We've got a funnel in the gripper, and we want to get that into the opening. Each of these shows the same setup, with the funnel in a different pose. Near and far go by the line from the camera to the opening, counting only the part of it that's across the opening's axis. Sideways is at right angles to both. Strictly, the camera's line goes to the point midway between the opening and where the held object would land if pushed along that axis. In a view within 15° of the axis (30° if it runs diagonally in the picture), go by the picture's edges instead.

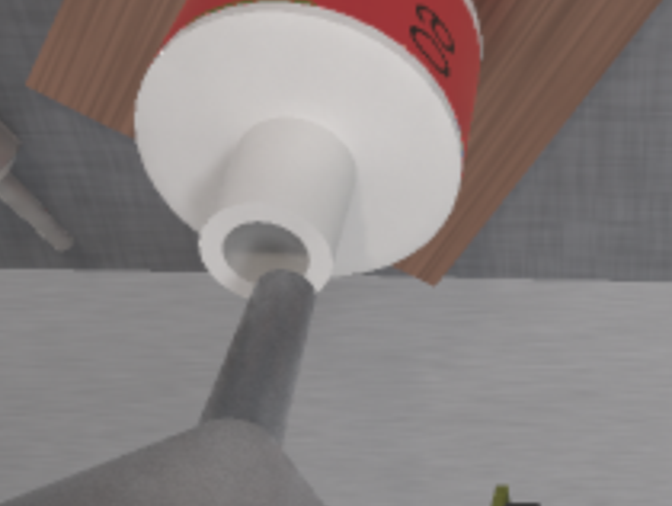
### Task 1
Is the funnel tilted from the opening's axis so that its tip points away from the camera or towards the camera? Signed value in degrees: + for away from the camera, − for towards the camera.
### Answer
2
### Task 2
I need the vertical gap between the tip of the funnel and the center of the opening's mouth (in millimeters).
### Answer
8.5

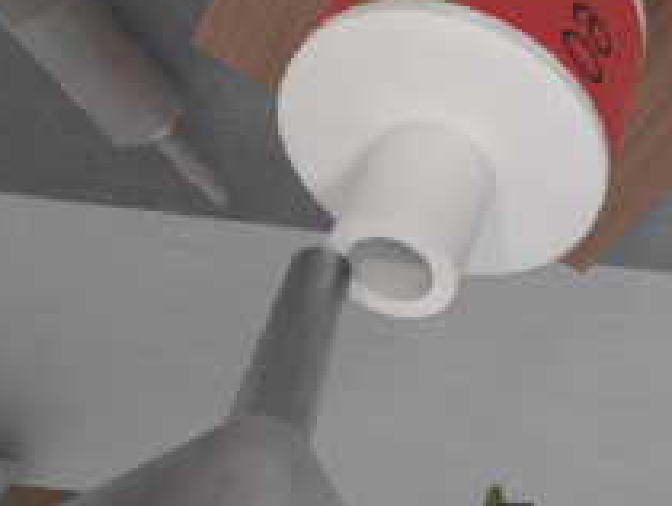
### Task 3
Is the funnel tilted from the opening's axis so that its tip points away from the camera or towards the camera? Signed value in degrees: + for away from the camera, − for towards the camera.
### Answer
3
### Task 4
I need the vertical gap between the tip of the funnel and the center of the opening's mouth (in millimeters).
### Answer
2.1

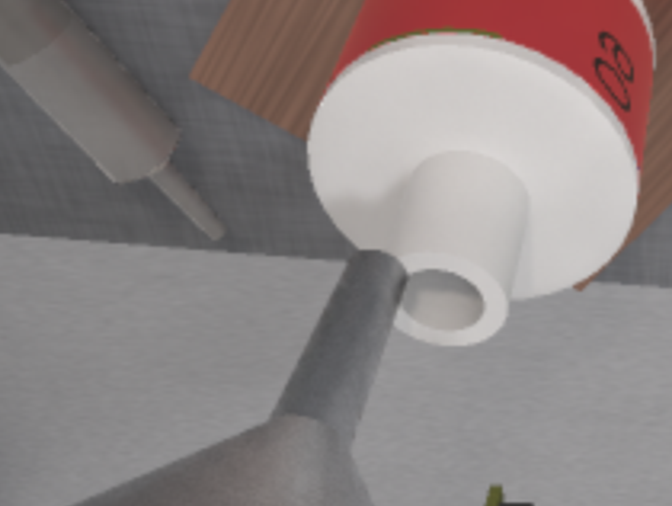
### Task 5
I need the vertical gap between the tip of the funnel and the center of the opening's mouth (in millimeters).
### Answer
0.4

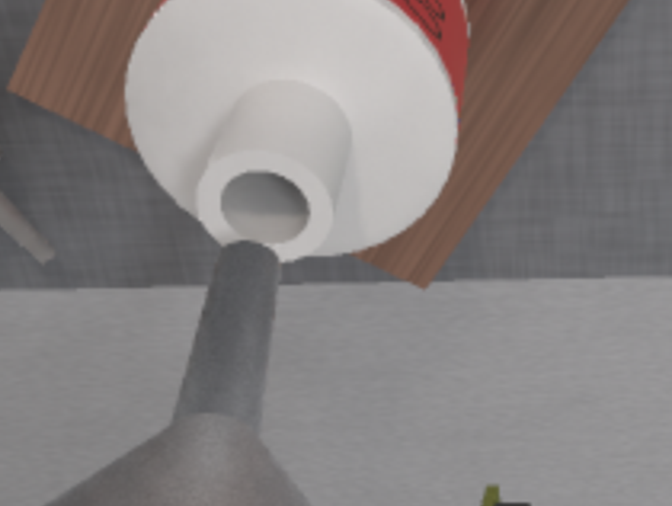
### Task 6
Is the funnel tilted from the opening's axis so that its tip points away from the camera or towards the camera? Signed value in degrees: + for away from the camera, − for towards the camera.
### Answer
-10
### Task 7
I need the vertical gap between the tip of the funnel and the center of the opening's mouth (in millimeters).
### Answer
10.4

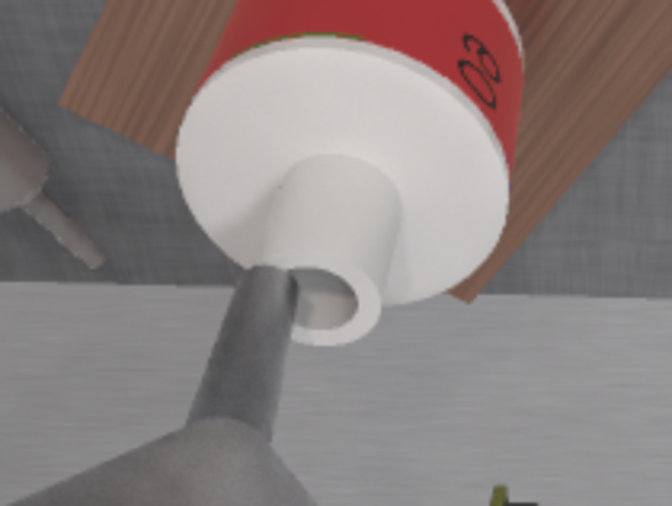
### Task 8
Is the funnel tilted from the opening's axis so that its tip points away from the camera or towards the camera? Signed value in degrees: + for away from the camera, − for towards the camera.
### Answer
3
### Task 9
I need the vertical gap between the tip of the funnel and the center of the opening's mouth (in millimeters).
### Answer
1.1

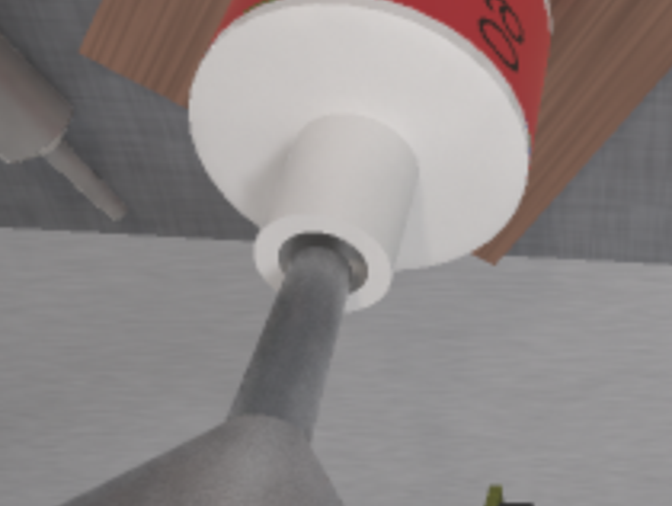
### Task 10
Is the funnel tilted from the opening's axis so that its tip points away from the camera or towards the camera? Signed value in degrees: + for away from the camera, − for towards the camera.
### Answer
0
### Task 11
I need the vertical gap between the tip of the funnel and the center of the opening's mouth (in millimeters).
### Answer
0.7

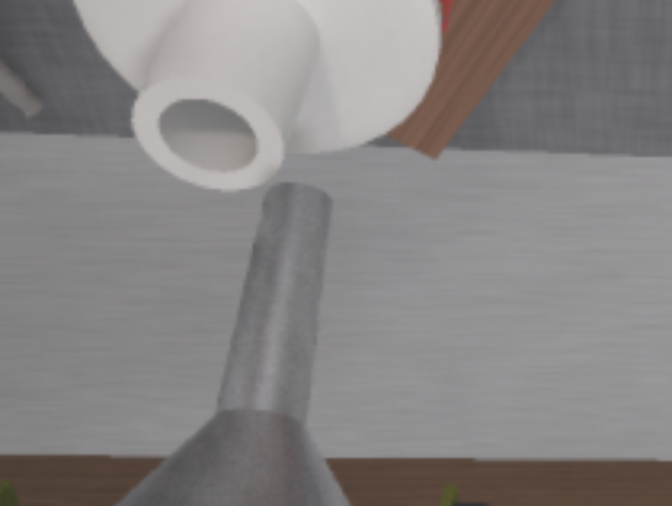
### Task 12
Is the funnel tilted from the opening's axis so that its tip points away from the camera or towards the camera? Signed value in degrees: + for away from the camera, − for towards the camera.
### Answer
-16
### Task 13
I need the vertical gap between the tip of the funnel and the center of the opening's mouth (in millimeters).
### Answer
5.9

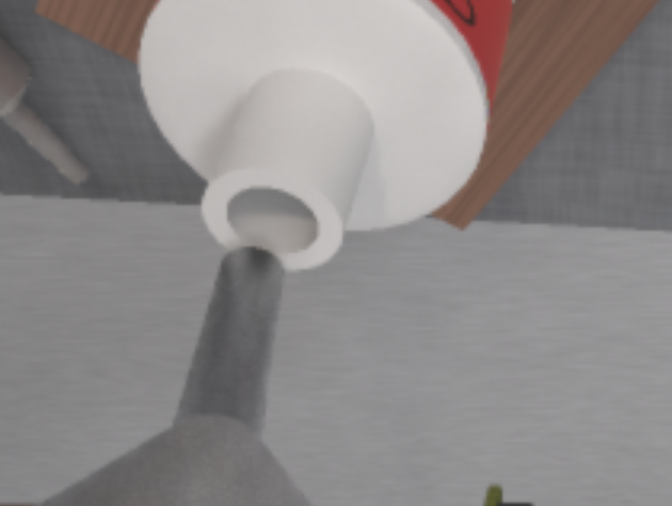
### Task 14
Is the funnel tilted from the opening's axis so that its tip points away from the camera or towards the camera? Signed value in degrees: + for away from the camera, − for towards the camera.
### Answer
4
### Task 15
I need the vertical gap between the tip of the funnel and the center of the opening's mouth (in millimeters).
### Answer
3.2
